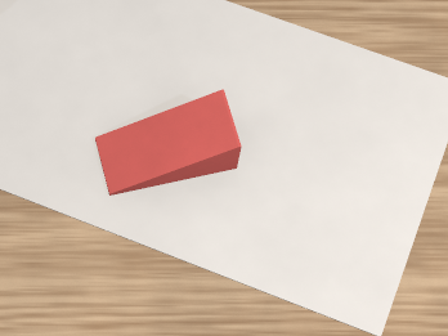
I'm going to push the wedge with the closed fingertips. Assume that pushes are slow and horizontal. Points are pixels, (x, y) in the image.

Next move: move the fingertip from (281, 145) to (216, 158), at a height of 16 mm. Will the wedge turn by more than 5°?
Yes
